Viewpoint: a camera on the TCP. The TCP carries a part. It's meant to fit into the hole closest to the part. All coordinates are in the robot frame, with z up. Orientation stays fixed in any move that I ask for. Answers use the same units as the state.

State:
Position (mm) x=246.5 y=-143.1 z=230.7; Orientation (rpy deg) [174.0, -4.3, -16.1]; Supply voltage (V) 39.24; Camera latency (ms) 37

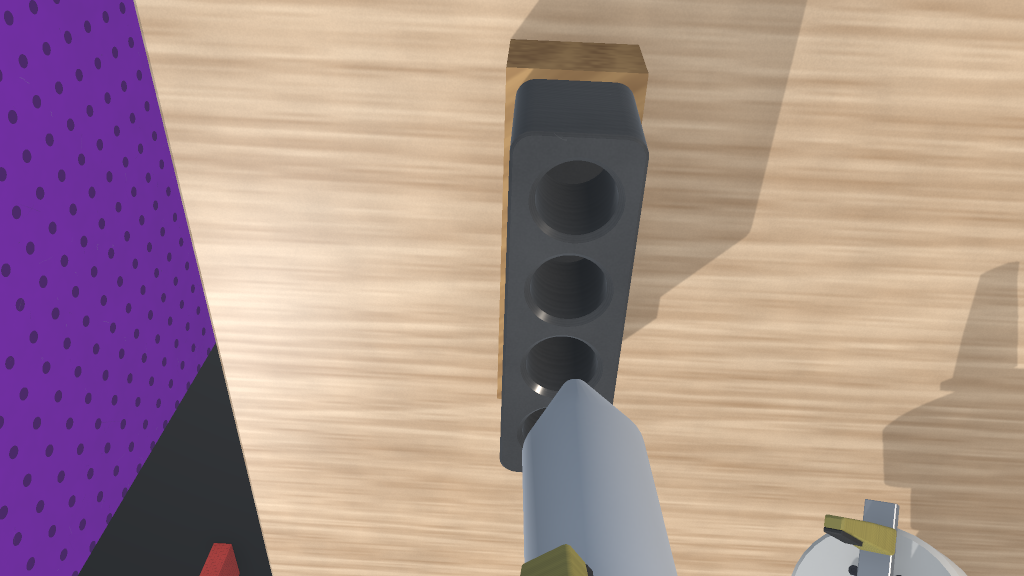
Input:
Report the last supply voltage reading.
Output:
39.24 V

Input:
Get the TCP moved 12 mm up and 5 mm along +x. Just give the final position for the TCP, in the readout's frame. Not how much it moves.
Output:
x=251.5 y=-143.1 z=242.7

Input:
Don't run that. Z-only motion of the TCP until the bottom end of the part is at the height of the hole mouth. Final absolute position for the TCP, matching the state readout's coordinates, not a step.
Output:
x=246.5 y=-143.1 z=144.5
